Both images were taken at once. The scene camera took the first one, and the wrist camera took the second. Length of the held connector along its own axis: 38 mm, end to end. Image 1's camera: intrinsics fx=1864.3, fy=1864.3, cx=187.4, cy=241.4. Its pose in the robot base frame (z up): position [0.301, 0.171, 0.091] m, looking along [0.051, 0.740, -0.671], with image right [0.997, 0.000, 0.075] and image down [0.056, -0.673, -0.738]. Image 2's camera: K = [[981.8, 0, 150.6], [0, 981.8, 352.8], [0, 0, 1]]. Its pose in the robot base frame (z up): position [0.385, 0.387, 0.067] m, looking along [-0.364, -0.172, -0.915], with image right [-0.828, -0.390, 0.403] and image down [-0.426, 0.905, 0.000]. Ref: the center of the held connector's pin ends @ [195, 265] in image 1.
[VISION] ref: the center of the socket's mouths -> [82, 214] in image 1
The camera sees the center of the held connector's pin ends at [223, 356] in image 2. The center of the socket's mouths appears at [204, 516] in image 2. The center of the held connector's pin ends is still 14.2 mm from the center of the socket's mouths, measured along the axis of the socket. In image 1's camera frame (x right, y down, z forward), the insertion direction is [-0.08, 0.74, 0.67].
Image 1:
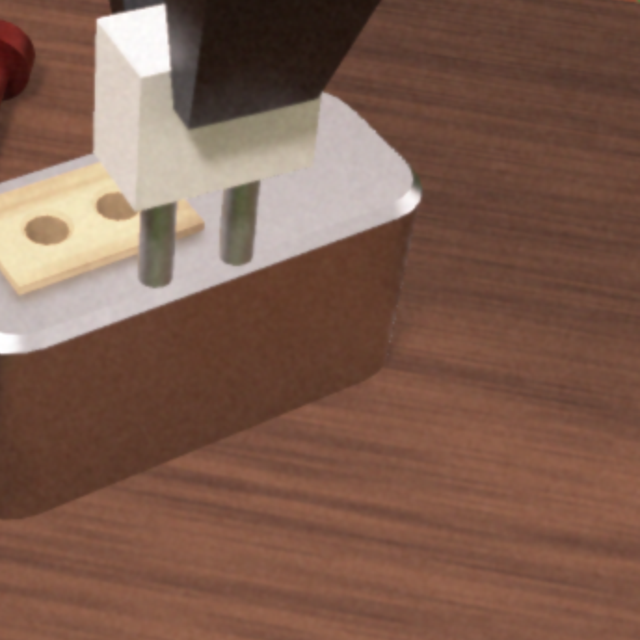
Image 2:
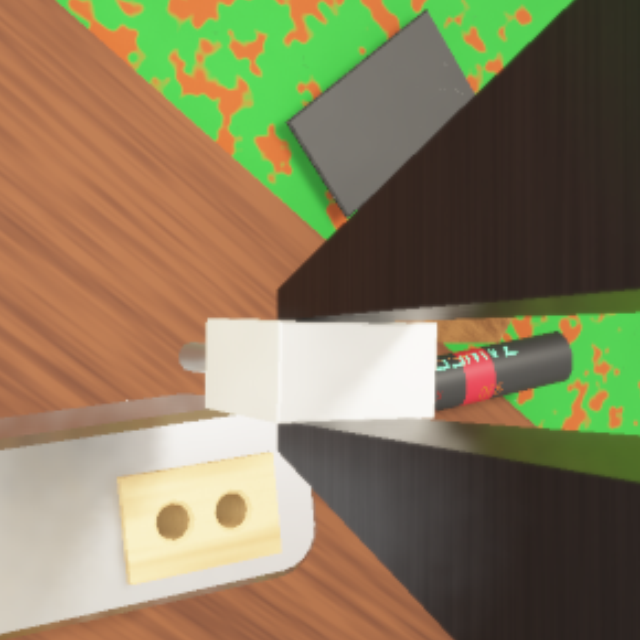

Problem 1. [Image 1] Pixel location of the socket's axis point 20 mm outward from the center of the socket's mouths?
[88, 109]
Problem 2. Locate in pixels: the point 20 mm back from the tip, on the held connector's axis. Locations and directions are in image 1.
[204, 146]
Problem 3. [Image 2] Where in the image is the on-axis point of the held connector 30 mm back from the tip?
[325, 368]
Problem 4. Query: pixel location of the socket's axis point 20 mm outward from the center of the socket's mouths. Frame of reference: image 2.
[259, 535]
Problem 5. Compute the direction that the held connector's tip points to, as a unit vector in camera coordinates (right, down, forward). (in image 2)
[-0.40, -0.05, 0.91]
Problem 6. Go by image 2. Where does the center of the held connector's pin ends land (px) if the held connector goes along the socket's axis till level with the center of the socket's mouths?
[186, 356]
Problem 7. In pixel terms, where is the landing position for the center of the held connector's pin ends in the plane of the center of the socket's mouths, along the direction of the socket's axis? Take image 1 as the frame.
[187, 339]
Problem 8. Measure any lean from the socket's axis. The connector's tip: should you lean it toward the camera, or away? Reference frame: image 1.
away
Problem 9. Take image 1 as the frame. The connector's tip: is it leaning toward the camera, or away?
toward
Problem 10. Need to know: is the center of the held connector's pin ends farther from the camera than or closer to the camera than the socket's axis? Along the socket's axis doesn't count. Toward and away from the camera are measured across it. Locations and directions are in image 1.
Closer
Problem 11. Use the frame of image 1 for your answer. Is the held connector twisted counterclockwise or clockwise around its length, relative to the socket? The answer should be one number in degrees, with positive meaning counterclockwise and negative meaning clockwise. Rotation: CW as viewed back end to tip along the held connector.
-6
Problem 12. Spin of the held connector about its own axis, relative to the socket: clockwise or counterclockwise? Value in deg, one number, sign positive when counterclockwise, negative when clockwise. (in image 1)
-6
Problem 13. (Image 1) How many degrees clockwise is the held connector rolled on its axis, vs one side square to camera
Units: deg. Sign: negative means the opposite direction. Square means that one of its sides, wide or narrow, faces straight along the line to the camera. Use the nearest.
-28
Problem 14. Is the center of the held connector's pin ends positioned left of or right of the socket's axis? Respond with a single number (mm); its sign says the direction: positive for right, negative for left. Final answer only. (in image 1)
+16
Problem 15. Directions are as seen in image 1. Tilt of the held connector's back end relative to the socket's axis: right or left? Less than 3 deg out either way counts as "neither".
neither
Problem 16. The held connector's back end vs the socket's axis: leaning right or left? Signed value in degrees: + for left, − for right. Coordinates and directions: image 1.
+1
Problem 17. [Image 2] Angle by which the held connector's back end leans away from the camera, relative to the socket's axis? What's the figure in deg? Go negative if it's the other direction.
+1
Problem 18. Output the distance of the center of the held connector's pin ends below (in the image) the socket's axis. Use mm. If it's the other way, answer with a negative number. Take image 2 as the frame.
-28
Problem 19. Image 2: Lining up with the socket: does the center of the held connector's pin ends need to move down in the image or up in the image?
Down
